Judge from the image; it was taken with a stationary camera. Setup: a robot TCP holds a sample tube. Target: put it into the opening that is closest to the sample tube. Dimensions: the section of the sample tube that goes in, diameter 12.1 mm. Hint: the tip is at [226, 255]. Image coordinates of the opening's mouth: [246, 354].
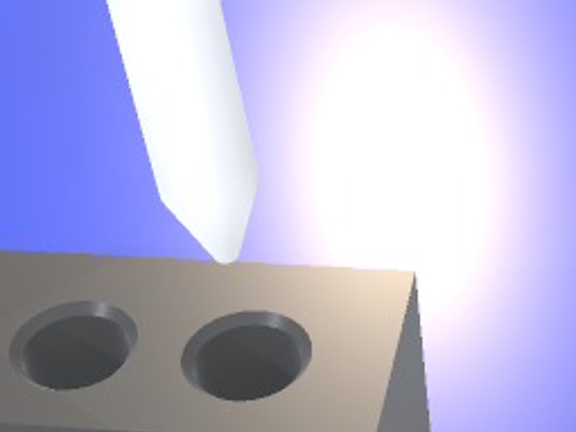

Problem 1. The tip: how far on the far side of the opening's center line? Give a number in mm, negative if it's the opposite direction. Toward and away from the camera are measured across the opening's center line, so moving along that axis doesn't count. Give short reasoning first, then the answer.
Tip at [226, 255], opening at [246, 354]
Gap along the axis ≈ 16.9 mm
Pushed straight in, it lands at [245, 355]
Its miss has a component of 0.8 px to the near side
Scale that way ≈ 5.2 px/mm
Offset = 0.8 / 5.2 = 0.2 mm
=> -0.2
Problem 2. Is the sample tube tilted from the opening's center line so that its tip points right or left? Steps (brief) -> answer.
Tip at [226, 255]
30 mm back along its center line: [174, 46]
If it were straight, that would be at [188, 49]
The difference has a component of 12.8 px left
At about 8.91 px/mm, that's 12.8 / 8.91 = 1.4 mm
Its upper end leans asin(1.4 / 30) = 3° that way, so its tip points right
=> Right
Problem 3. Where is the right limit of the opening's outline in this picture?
[301, 345]
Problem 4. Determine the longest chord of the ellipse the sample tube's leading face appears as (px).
24
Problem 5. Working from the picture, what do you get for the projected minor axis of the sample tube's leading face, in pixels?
15
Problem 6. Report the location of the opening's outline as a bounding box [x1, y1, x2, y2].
[191, 317, 301, 393]
